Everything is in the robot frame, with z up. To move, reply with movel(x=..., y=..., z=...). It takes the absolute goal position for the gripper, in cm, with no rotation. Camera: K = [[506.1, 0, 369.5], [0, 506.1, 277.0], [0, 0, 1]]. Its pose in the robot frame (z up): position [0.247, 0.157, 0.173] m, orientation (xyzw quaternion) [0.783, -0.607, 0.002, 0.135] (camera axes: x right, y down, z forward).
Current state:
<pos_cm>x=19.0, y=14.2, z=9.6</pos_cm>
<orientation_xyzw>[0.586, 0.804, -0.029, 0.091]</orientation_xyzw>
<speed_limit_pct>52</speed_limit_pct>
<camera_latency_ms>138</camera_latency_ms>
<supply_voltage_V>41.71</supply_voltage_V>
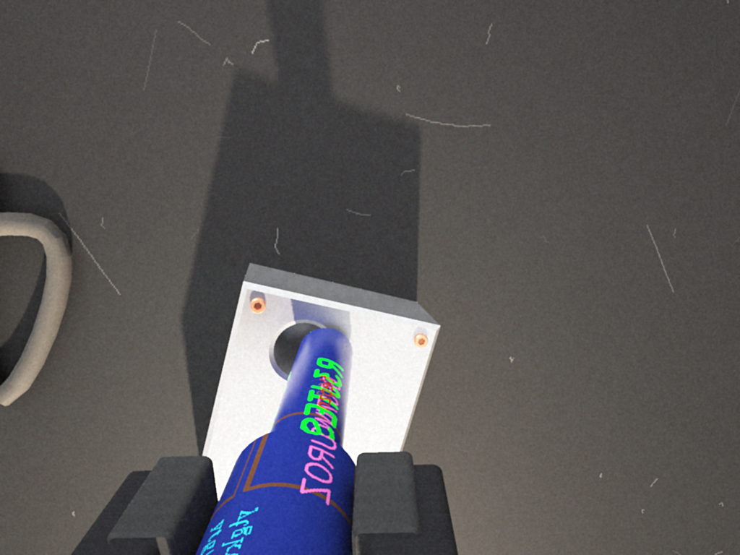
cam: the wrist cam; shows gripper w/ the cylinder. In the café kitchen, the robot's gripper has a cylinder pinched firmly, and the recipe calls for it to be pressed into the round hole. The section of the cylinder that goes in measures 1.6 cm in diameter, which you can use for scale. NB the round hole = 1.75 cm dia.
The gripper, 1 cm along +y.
movel(x=19.0, y=15.2, z=9.6)
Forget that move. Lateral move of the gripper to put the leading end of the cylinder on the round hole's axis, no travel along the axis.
movel(x=18.8, y=14.8, z=9.6)
